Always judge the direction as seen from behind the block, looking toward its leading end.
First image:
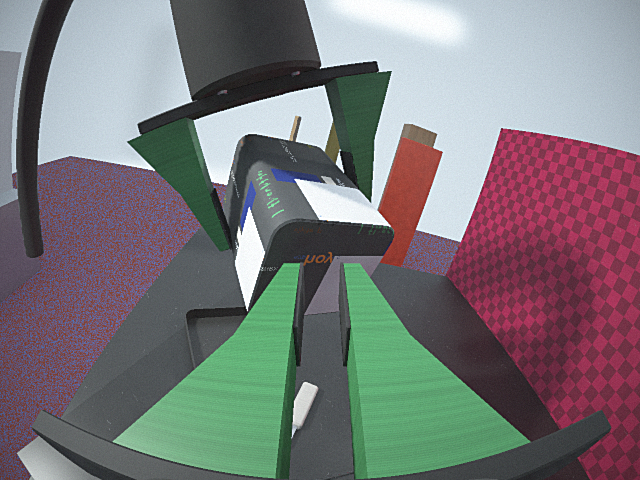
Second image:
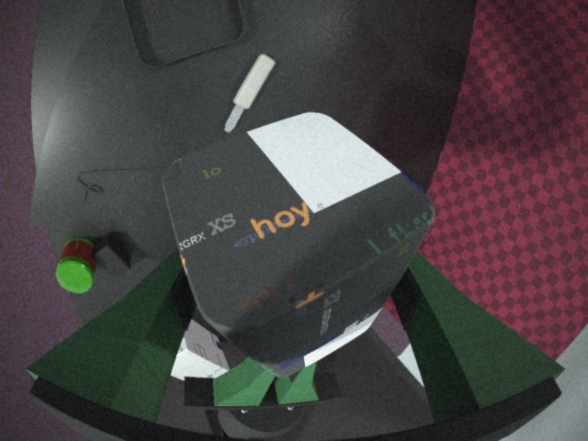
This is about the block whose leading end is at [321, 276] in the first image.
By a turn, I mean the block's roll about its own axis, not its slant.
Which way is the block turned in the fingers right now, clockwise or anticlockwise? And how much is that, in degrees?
Anticlockwise, 29°
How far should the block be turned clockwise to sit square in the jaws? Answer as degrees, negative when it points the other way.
29
